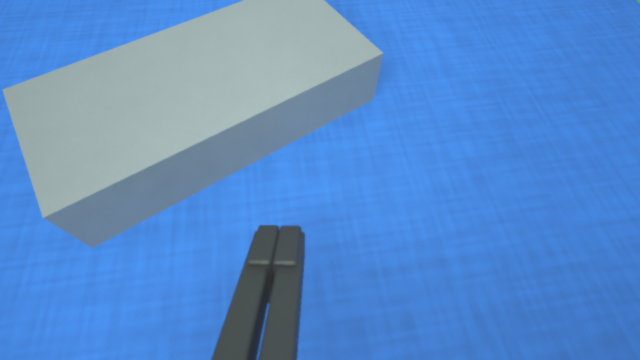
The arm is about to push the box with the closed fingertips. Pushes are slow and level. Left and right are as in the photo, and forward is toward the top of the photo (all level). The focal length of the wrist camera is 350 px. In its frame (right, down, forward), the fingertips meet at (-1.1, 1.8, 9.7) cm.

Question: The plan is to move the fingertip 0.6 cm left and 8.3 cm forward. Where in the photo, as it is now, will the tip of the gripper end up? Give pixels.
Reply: (276, 42)

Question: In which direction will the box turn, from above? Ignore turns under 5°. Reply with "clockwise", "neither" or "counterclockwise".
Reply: counterclockwise
